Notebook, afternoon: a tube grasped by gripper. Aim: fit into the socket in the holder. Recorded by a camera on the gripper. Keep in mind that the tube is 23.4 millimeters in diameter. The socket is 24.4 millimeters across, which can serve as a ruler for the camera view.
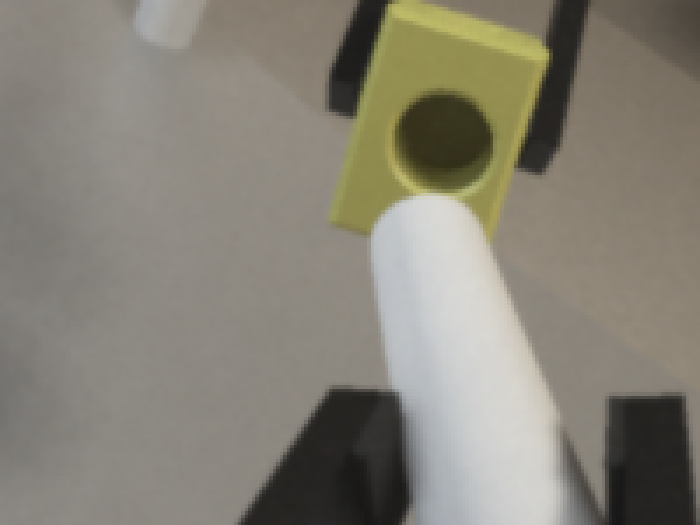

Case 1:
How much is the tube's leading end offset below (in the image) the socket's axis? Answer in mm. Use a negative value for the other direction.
13.9
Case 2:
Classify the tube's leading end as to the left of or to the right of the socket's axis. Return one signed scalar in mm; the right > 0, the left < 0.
-2.0
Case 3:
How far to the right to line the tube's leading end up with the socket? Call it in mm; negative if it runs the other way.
2.0
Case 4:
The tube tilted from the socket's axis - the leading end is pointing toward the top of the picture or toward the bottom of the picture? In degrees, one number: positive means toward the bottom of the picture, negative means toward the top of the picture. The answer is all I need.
-12
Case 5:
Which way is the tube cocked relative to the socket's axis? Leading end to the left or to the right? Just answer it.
Left
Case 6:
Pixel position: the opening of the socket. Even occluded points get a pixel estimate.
[442, 145]
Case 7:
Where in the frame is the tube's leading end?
[427, 245]
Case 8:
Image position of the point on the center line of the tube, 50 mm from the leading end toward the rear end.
[472, 406]
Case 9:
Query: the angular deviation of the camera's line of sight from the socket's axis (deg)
12°
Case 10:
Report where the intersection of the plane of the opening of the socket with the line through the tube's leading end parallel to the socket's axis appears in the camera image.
[436, 201]
